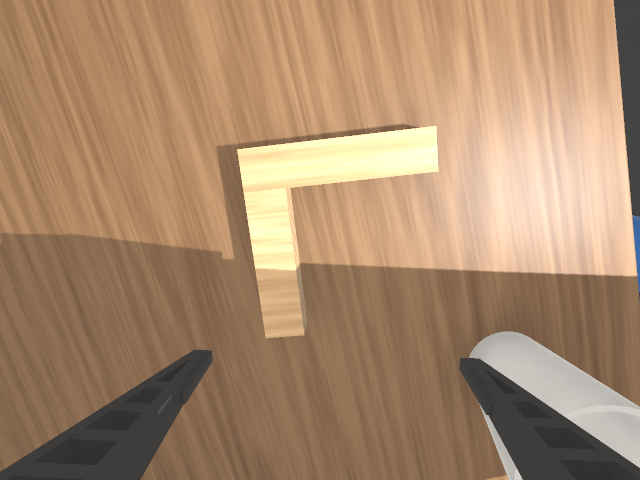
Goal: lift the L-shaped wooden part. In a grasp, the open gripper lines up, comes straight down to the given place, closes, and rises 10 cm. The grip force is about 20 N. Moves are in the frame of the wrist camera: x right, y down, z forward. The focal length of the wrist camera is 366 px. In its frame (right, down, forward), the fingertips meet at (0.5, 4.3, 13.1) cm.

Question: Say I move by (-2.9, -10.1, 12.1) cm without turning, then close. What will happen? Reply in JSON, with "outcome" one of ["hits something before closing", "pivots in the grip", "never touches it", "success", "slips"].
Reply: {"outcome": "hits something before closing"}

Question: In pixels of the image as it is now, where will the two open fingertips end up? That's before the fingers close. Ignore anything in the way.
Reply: (222, 154) and (349, 155)

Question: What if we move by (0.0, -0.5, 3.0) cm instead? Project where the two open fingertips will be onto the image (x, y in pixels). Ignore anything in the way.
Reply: (232, 322) and (433, 328)

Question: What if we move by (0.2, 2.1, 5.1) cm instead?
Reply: (246, 364) and (424, 370)

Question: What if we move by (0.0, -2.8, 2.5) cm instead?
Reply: (229, 271) and (436, 276)

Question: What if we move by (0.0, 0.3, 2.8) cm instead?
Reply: (231, 342) and (435, 348)

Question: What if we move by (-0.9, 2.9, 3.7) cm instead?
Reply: (217, 393) and (408, 400)

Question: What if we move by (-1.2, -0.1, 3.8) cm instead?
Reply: (211, 327) and (401, 332)

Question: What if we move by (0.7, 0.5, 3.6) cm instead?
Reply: (251, 342) and (445, 348)

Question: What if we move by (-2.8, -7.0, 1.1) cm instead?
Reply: (148, 168) and (374, 170)
